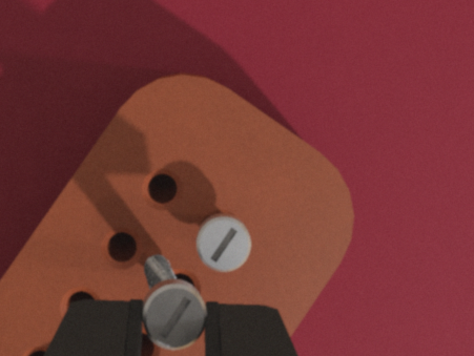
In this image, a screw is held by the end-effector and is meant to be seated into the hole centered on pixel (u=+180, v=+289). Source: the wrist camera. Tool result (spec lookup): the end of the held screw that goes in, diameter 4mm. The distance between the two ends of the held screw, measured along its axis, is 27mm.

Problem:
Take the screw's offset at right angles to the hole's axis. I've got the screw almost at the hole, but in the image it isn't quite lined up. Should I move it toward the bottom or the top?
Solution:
bottom
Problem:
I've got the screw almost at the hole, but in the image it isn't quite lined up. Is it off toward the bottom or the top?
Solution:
top
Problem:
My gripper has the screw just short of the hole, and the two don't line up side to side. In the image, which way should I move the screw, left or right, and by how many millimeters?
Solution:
Right, 3.4 mm
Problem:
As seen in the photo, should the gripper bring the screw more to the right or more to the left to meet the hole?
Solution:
It should bring it more to the right.
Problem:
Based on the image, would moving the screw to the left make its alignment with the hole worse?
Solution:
Yes
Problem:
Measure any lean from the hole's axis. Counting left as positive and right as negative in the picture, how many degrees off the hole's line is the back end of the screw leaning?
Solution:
-6°
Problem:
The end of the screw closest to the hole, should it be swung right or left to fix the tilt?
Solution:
It should be swung right.
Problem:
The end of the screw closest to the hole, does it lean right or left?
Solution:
It leans left.
